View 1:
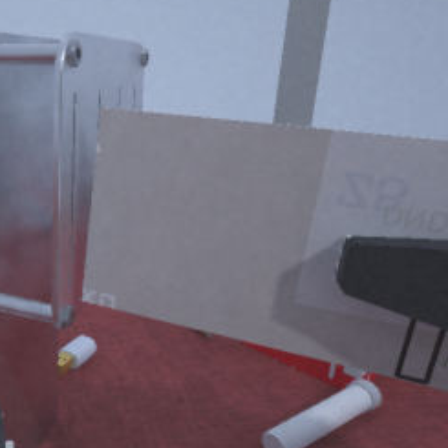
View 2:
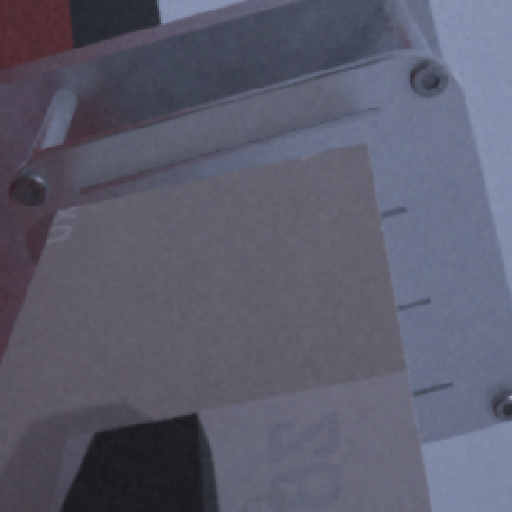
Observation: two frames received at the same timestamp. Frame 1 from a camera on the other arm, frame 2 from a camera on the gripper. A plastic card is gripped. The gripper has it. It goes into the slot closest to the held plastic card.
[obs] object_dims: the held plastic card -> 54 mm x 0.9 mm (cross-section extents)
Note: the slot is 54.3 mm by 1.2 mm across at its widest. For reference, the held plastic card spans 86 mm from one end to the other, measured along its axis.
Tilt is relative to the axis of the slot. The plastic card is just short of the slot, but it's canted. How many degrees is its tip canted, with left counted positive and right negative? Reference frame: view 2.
-3°

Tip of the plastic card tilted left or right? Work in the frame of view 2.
Right

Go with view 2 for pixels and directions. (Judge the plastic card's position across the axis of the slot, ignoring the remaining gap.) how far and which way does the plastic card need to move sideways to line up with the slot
2.7 mm right

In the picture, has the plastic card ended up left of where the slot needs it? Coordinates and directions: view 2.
Yes

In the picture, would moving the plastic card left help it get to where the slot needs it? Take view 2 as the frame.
No

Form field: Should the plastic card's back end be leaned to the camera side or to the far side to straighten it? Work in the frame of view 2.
The back end should be leaned 3° to the camera side.

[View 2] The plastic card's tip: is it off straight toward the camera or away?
Toward, by 3°.

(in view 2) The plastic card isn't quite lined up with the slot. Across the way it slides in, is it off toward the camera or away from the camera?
away
